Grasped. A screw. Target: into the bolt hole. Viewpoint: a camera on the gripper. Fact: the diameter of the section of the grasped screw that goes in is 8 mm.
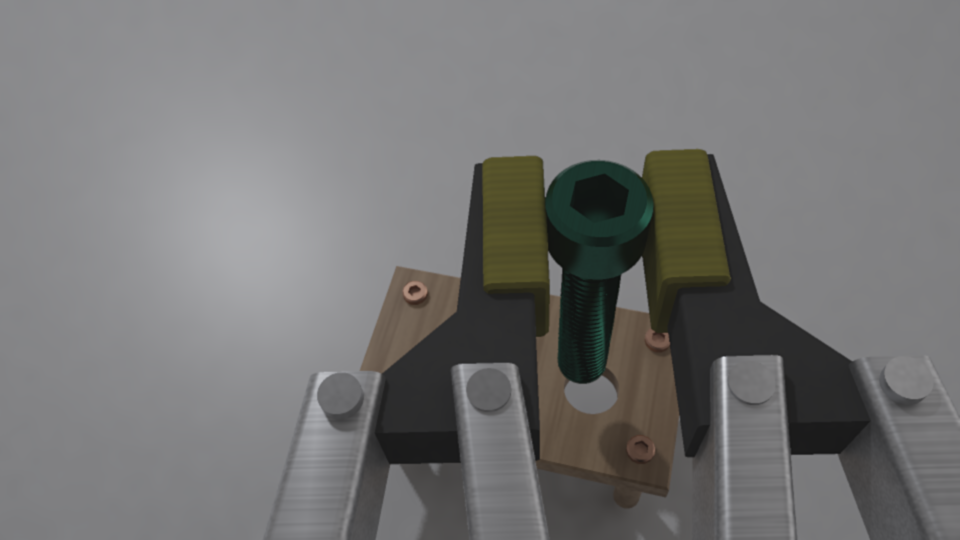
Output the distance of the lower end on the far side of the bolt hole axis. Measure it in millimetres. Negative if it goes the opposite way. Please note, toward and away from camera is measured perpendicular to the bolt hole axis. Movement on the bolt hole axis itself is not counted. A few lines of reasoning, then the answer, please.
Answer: Lower end at (581, 362), bolt hole at (591, 387)
Gap along the axis ≈ 11.9 mm
Pushed straight in, it lands at (578, 391)
Its miss has a component of 5.6 px towards the camera
Scale that way ≈ 5.36 px/mm
Offset = 5.6 / 5.36 = 1.0 mm
=> -1.0
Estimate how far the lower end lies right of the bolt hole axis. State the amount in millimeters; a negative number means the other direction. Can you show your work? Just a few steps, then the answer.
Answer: Lower end at (581, 362), bolt hole at (591, 387)
Gap along the axis ≈ 11.9 mm
Pushed straight in, it lands at (578, 391)
Its miss has a component of 12.2 px left
Scale that way ≈ 5.85 px/mm
Offset = 12.2 / 5.85 = 2.1 mm
=> -2.1
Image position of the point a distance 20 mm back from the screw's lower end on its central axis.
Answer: (588, 302)
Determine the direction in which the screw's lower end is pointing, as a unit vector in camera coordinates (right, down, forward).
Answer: [0.06, 0.52, 0.85]
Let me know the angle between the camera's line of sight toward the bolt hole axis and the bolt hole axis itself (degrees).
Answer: 24
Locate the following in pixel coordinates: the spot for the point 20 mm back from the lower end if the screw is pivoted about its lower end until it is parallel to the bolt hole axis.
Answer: (588, 301)
